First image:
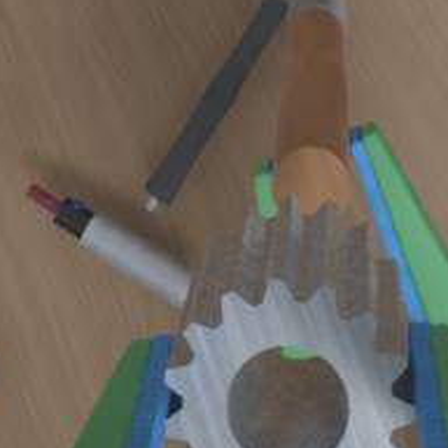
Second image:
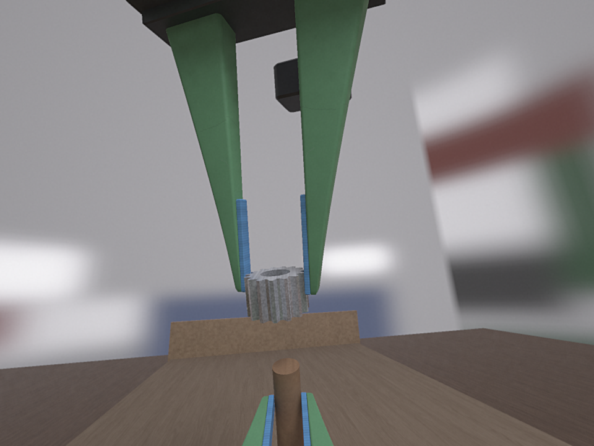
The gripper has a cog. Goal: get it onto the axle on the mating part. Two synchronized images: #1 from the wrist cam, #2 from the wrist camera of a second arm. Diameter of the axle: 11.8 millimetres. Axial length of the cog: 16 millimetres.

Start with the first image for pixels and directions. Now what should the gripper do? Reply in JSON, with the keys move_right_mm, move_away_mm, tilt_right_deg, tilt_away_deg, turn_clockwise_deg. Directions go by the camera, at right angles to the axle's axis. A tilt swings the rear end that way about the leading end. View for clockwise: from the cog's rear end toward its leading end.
{"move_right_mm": 1.2, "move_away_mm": -0.9, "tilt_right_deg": 2, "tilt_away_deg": 0, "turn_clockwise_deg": 0}
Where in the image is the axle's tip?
x=310, y=187
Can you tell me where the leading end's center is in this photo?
x=297, y=304
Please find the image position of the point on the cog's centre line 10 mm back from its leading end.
x=291, y=365
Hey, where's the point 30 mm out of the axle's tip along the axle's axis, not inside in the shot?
x=306, y=328
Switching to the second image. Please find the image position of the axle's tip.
x=285, y=365
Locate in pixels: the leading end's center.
x=278, y=310
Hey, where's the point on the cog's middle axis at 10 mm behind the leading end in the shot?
x=276, y=287
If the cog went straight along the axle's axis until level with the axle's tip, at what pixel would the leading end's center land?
x=282, y=366
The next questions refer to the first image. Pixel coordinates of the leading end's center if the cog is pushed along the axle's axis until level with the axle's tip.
x=302, y=193
